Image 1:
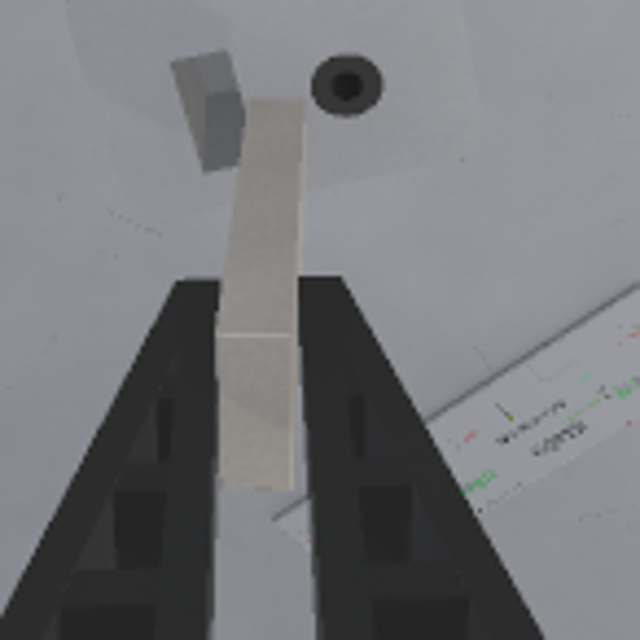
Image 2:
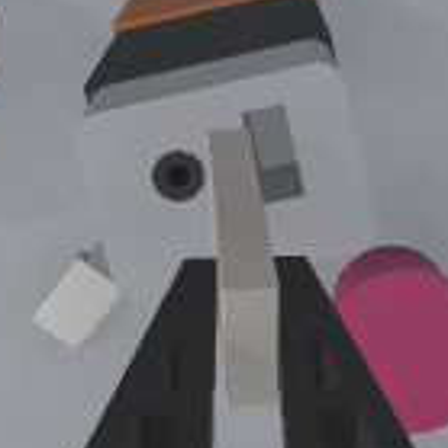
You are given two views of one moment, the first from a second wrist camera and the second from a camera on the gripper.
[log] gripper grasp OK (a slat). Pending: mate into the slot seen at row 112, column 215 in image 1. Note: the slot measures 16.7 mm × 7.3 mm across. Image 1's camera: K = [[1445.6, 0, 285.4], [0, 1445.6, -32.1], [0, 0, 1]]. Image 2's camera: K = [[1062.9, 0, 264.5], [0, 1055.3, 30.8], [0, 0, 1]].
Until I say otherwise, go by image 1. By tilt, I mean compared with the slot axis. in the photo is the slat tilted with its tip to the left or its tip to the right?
right
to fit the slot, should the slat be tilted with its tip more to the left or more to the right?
left
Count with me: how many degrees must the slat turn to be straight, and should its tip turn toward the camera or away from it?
7 degrees, toward the camera.
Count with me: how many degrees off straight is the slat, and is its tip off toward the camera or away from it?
7 degrees, away from the camera.
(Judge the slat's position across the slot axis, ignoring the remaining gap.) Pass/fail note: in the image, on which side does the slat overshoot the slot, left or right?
Right
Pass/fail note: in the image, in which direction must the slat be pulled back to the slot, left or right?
Left
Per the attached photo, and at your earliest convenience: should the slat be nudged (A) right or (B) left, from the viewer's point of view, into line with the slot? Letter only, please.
B
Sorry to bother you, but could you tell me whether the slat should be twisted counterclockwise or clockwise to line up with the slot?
Counterclockwise
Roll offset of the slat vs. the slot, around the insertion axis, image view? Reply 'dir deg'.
cw 12
